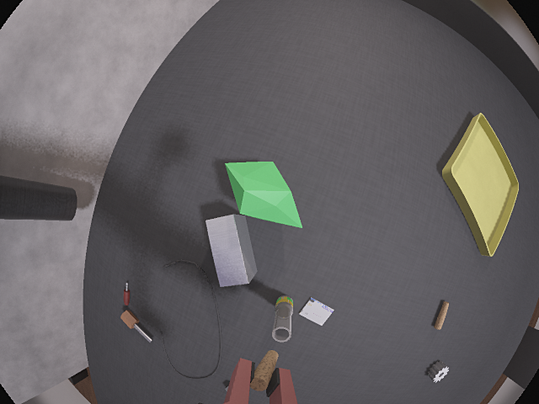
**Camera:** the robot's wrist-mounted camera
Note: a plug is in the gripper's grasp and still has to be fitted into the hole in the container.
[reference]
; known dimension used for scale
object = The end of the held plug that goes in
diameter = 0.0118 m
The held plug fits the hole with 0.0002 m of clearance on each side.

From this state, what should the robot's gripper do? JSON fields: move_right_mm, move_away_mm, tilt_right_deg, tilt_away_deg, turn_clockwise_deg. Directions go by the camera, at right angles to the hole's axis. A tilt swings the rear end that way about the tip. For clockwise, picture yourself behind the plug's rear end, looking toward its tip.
{"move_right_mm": 4.8, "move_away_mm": -14.2, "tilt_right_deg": 9, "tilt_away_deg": 4, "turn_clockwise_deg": 0}
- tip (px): (272, 354)
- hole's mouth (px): (281, 334)
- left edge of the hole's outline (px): (274, 333)
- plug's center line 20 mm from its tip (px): (265, 368)
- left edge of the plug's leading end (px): (266, 353)
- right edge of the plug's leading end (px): (278, 356)
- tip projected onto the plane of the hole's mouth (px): (273, 347)
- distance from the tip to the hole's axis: 15.0 mm
